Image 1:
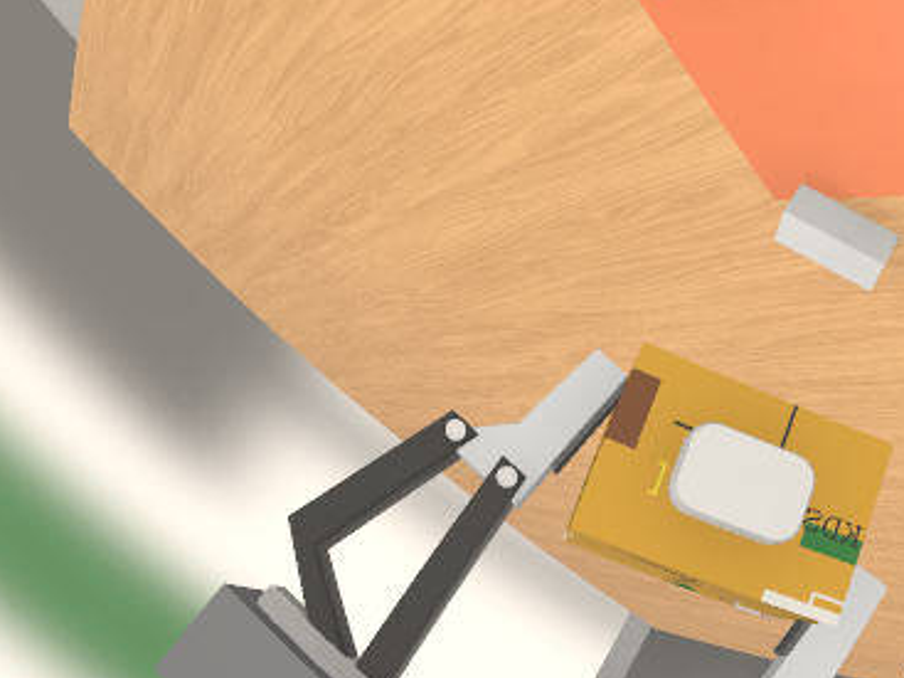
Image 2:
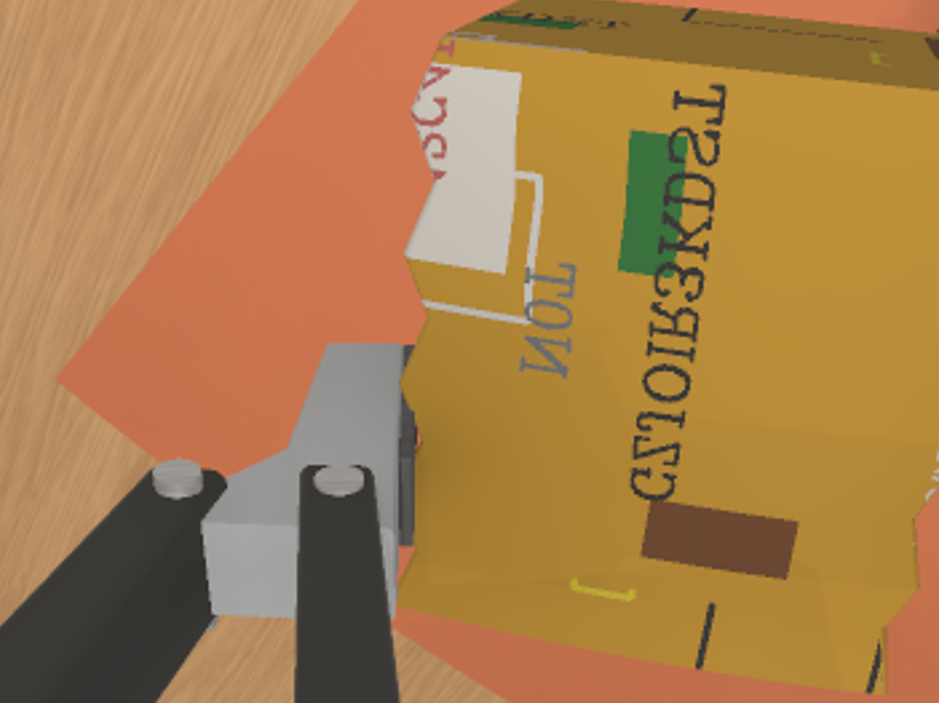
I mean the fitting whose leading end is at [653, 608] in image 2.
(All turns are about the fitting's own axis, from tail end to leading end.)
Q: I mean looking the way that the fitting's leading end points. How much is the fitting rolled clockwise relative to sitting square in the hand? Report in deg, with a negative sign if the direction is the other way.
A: 19
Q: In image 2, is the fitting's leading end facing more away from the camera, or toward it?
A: away
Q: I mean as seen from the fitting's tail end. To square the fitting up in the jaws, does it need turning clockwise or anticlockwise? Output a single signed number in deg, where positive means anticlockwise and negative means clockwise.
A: 19
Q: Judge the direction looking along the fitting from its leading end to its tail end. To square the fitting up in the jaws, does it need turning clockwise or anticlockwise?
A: clockwise
